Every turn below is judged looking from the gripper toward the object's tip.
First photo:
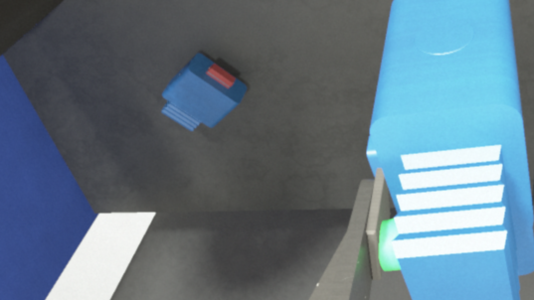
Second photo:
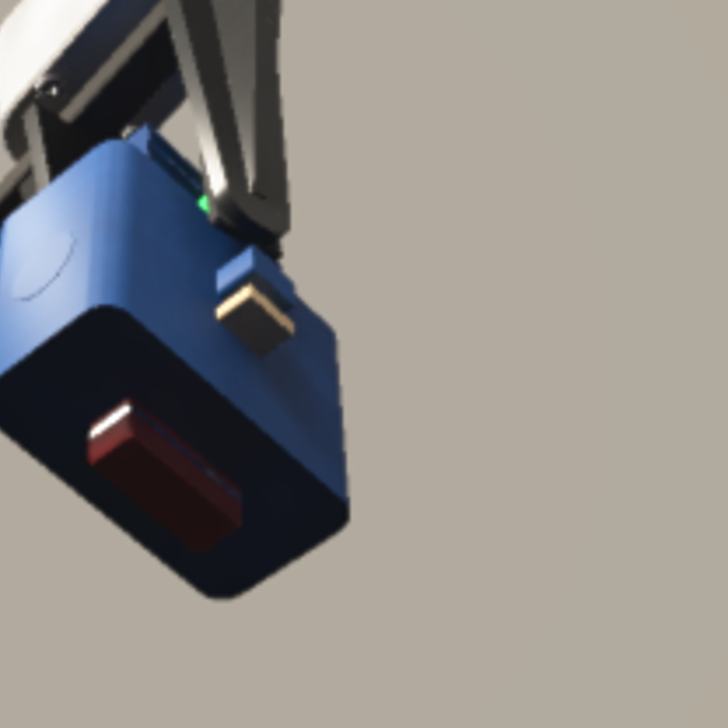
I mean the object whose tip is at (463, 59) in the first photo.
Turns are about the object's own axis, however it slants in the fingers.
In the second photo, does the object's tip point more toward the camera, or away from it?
Toward

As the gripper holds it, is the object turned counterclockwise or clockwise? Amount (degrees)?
Counterclockwise, 9°

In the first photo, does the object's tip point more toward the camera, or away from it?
Away
